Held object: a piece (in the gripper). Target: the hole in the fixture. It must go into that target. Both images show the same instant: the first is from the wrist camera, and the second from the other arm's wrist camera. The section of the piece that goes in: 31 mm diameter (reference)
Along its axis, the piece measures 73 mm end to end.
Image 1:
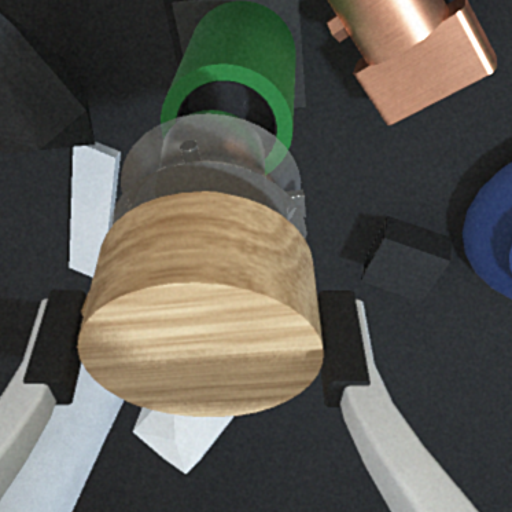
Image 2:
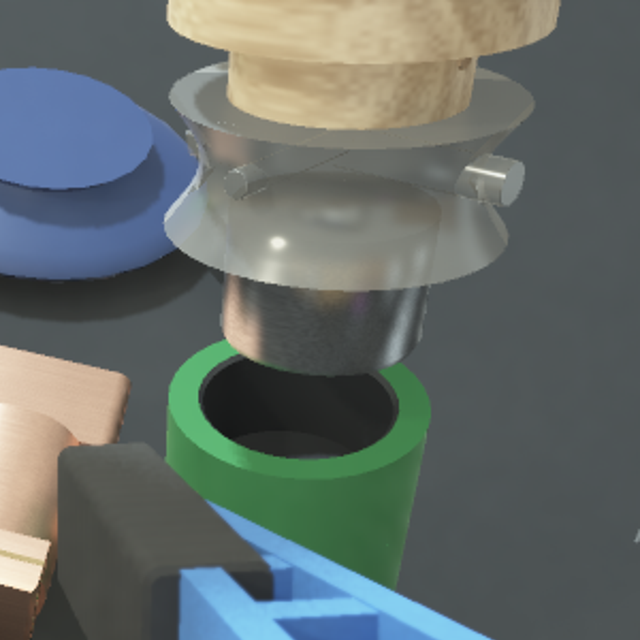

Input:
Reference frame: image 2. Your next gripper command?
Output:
Tilt the piece's tail end 7.4 deg to the near side, pivoting on its tip. Move the piece 2.1 mm left and 1.2 mm to the far side. Then push it straight in.
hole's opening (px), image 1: [226, 129]
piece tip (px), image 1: [213, 152]
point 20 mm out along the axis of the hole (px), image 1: [218, 163]
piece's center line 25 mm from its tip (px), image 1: [210, 208]
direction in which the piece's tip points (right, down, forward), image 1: [0.02, -0.74, 0.67]
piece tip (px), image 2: [318, 333]
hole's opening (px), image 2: [297, 399]
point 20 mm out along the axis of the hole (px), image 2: [309, 295]
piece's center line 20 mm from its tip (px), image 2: [332, 213]
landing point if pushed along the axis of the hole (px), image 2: [309, 404]
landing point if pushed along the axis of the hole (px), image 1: [218, 130]

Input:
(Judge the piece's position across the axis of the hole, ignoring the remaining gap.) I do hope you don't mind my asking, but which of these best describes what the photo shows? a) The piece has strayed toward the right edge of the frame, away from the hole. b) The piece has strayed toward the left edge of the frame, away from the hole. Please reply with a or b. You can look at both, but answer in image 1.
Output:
b

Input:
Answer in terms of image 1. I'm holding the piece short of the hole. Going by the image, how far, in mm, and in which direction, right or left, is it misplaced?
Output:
2.2 mm, left

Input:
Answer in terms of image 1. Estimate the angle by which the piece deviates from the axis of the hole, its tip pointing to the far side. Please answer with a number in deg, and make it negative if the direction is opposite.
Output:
-4.1
